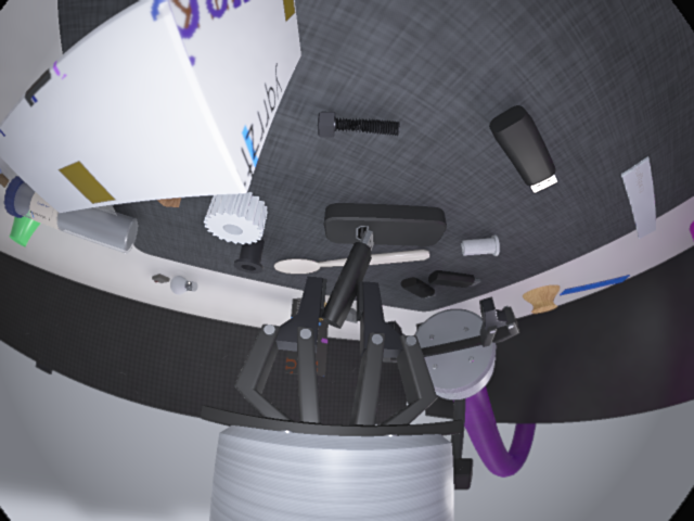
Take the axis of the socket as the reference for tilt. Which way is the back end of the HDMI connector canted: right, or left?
It's canted left.
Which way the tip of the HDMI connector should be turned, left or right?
It should be turned to the left.
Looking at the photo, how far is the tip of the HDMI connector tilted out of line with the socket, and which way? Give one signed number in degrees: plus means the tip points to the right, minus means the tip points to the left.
20°
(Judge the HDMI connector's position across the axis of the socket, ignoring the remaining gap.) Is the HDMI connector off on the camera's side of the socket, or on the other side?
the camera's side
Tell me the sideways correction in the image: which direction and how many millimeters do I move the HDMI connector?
Left, 4.1 mm
